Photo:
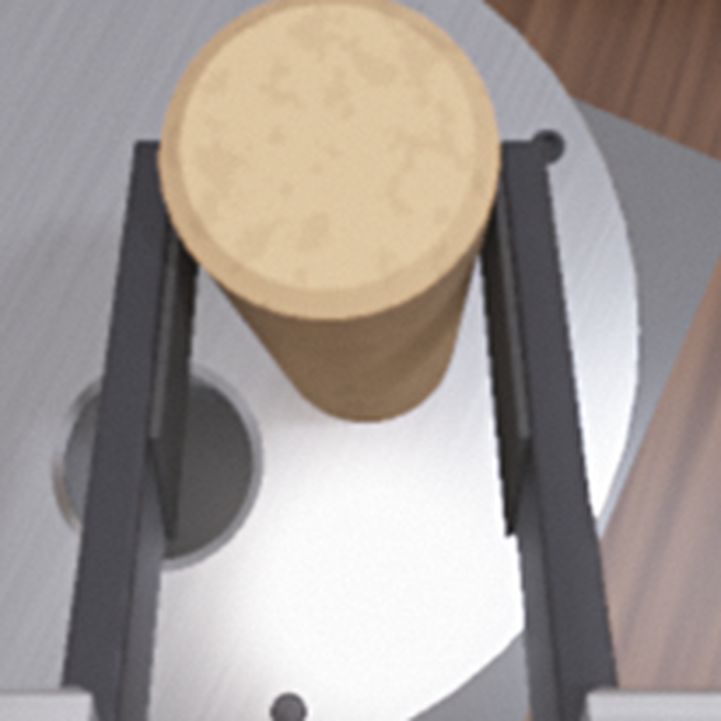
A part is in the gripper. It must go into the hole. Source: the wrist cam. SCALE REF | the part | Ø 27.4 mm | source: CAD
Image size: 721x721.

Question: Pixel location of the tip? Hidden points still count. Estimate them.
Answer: (366, 335)

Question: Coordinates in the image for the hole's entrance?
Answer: (157, 463)

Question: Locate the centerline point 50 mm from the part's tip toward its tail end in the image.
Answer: (355, 280)

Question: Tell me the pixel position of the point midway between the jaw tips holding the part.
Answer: (339, 195)

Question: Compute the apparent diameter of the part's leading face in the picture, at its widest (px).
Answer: 151 px

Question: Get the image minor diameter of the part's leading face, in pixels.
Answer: 149 px

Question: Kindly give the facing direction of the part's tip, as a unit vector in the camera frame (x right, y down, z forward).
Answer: [0.05, 0.21, 0.98]

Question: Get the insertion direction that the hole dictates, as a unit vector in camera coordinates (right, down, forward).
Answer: [0.02, 0.24, 0.97]

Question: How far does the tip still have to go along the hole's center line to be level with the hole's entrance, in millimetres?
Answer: Can't tell exactly when looking along the axis: roughly 0 to 16 mm. A side view would settle it.

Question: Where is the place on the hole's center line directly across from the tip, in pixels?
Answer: (156, 462)

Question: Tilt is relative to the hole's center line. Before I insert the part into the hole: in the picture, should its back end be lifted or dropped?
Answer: Lifted

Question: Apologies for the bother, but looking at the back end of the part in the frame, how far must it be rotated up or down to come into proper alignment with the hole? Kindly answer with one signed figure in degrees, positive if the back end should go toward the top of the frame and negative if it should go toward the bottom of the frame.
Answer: +1.9°

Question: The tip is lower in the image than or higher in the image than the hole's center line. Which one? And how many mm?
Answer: Higher, 19.3 mm

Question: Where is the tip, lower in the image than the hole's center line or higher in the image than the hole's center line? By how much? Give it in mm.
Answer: Higher, 19.3 mm

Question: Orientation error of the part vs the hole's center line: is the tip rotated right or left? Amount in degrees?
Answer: Right, 1.4 degrees
